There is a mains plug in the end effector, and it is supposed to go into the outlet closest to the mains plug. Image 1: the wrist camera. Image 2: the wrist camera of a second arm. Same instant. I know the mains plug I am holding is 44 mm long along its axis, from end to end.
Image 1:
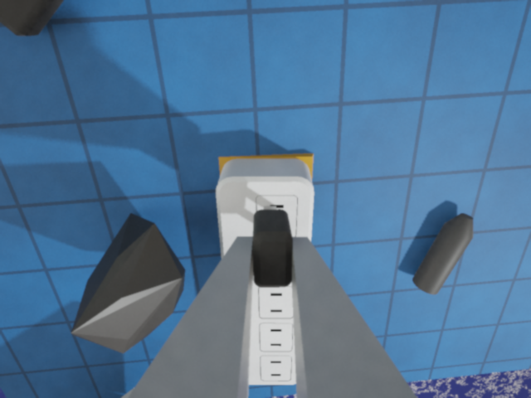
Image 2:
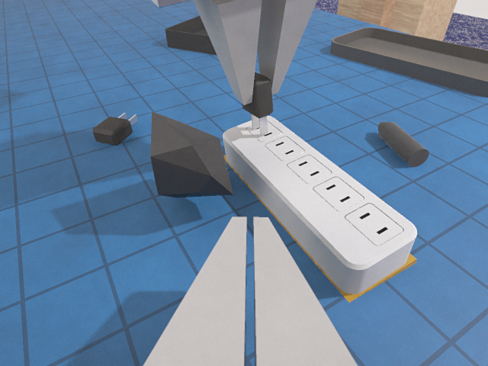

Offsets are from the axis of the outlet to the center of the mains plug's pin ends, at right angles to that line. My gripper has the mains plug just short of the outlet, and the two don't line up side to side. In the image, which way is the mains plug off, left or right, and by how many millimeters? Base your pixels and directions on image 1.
Left, 3.4 mm
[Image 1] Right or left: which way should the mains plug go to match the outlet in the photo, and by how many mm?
Right, 3.4 mm
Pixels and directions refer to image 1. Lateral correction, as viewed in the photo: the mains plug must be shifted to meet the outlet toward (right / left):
Right
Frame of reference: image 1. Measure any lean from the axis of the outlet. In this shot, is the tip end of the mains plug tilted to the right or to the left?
It's tilted to the left.
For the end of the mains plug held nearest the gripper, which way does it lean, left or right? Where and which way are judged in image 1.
right
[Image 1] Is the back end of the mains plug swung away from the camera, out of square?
No
